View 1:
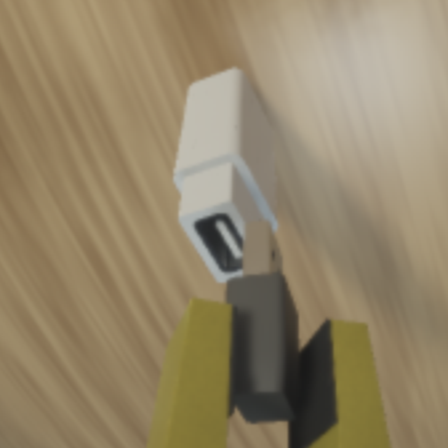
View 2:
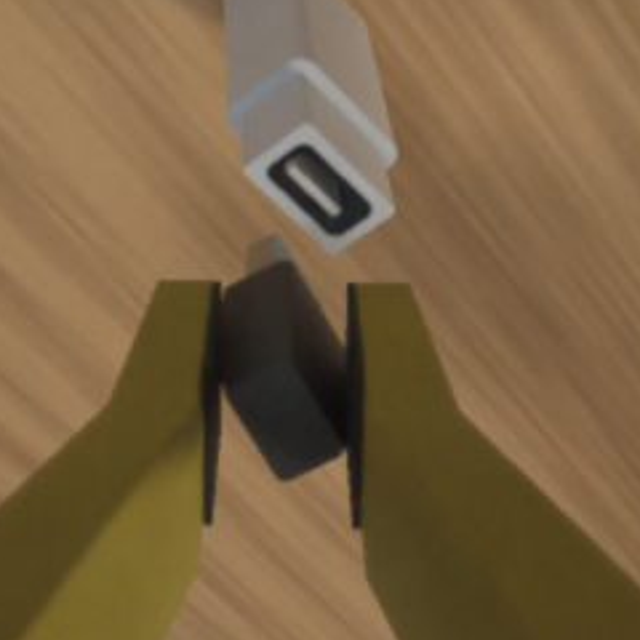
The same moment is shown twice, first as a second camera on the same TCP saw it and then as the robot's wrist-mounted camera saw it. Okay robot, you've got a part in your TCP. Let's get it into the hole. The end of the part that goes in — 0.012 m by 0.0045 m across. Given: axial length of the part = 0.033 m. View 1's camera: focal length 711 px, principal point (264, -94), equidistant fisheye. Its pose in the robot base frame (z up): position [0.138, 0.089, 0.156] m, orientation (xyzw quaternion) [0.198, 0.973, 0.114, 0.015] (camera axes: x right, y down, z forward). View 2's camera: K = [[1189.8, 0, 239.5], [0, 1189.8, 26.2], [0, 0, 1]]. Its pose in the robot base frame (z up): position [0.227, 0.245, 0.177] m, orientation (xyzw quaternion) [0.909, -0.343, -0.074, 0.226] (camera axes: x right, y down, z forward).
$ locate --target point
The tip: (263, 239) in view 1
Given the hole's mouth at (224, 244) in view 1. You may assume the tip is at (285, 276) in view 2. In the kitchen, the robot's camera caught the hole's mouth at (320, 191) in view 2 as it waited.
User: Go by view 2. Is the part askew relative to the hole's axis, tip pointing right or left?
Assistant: right
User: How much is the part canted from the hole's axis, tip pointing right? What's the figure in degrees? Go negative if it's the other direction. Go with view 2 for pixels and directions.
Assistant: 2
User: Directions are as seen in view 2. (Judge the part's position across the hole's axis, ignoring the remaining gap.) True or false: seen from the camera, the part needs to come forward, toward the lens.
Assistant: True
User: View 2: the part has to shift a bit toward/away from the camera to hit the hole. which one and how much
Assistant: toward, 7.9 mm
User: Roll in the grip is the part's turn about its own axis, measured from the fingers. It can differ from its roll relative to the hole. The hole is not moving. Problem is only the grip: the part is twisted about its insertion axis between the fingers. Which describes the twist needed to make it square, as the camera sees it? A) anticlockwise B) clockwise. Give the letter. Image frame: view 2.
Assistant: B
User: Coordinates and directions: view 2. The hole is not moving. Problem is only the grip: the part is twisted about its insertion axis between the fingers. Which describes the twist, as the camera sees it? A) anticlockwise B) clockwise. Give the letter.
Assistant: A
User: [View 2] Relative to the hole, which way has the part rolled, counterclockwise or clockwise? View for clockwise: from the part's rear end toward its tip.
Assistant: clockwise
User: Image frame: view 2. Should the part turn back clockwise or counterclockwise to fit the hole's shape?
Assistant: counterclockwise
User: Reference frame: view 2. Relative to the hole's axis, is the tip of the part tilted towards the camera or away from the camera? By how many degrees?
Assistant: away, 14°
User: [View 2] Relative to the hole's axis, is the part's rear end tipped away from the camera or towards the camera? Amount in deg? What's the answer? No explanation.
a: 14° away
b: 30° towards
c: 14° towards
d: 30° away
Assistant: c
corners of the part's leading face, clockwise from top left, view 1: (243, 221), (269, 218), (282, 257), (258, 259)
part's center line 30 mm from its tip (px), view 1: (263, 392)
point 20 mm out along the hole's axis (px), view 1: (221, 318)
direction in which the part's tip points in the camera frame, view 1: [0.00, -0.45, 0.89]
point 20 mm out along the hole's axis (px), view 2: (334, 293)
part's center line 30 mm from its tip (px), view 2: (284, 407)
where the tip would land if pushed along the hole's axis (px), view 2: (282, 244)
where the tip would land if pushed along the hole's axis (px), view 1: (263, 217)
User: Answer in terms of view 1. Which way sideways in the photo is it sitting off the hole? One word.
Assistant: right
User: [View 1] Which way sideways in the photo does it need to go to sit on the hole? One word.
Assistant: left
